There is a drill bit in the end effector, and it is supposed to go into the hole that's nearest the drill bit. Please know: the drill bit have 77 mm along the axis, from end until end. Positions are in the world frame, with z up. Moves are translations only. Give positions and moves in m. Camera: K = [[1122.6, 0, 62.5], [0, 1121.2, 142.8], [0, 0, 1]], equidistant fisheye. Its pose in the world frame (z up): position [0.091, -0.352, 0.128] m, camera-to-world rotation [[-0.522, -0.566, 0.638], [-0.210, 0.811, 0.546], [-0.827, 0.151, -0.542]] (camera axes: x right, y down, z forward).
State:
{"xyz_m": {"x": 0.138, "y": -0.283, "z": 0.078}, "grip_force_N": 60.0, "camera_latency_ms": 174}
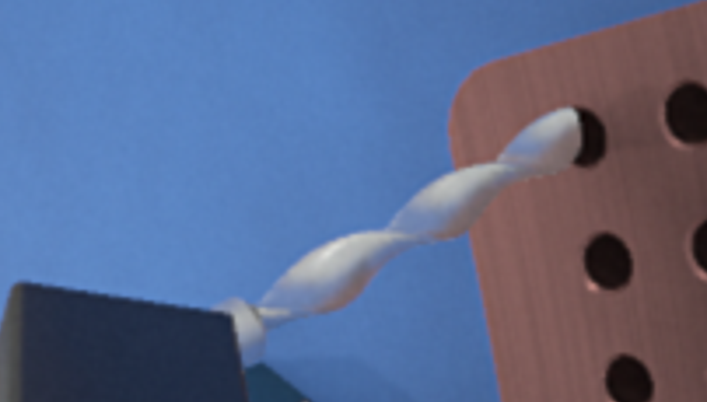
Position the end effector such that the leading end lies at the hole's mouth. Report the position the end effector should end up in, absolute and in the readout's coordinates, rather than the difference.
{"x": 0.138, "y": -0.282, "z": 0.076}
